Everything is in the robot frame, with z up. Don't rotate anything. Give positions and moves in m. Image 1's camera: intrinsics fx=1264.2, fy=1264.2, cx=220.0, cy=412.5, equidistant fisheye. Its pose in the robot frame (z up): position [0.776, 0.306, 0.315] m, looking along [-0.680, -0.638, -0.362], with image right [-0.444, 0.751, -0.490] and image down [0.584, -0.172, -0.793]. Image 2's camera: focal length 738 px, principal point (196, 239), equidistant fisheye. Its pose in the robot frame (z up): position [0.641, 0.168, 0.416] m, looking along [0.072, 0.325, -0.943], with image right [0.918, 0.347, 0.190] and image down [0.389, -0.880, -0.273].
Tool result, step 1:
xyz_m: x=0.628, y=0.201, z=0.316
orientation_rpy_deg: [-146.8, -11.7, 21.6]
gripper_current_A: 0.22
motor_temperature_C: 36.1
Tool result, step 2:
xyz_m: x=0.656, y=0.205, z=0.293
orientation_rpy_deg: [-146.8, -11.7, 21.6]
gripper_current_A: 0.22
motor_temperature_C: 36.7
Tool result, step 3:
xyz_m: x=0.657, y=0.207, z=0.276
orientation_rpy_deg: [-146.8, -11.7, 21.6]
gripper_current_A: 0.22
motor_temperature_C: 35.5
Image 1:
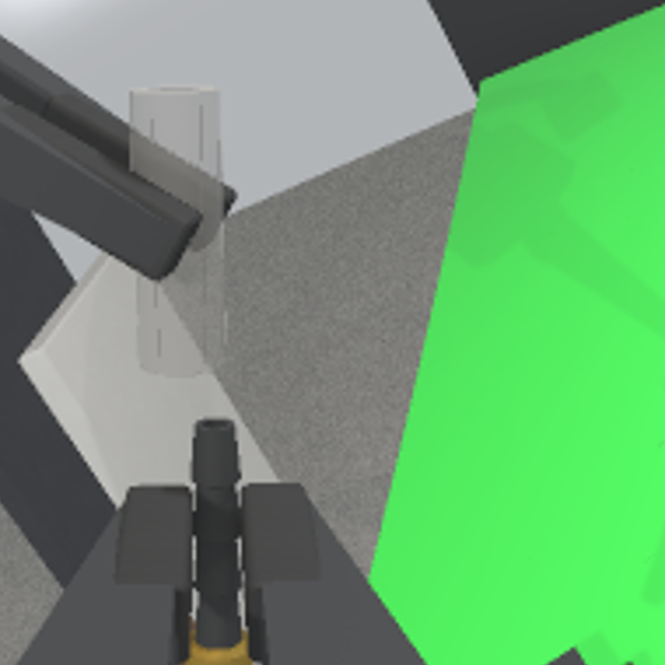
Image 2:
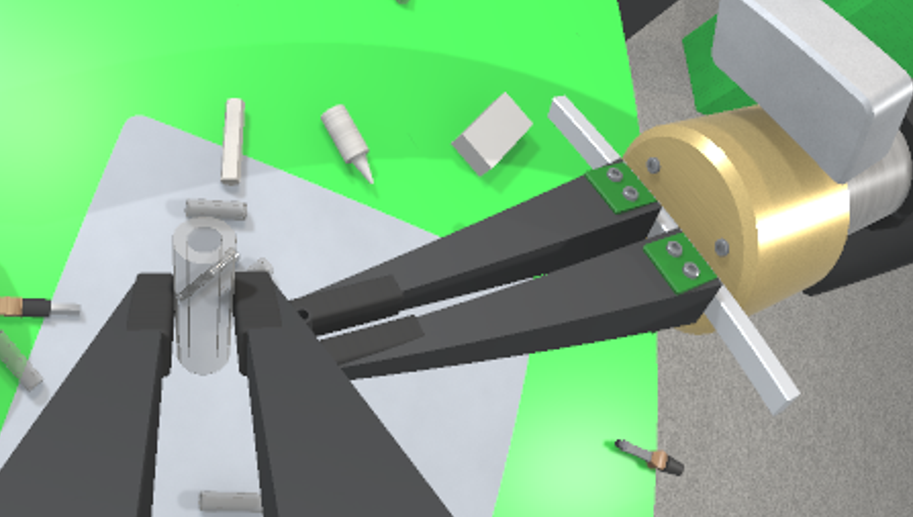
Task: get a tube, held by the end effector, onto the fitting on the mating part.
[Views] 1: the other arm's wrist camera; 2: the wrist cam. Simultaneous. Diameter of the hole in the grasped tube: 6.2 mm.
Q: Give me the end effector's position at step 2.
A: x=0.656, y=0.205, z=0.293

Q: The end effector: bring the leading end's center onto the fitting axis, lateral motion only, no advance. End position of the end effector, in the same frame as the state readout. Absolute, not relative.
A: x=0.675, y=0.223, z=0.276
